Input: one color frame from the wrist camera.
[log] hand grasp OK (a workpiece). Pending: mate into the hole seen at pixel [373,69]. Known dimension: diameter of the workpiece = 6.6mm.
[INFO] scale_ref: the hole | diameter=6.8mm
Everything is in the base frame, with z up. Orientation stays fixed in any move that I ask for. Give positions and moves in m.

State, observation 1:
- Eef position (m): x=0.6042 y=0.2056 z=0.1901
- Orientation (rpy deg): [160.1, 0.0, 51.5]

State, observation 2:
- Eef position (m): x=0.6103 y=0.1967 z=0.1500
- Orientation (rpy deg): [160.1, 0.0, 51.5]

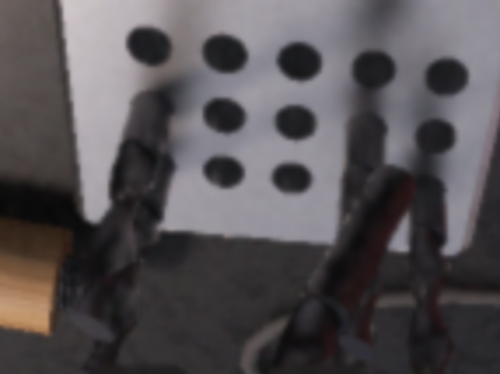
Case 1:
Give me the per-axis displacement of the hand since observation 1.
x=0.0061 y=-0.0089 z=-0.0401

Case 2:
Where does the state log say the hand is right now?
x=0.6103 y=0.1967 z=0.1500

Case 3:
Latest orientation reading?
[160.1, 0.0, 51.5]

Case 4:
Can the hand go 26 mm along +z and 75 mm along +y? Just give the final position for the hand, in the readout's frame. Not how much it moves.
x=0.6103 y=0.2717 z=0.1760
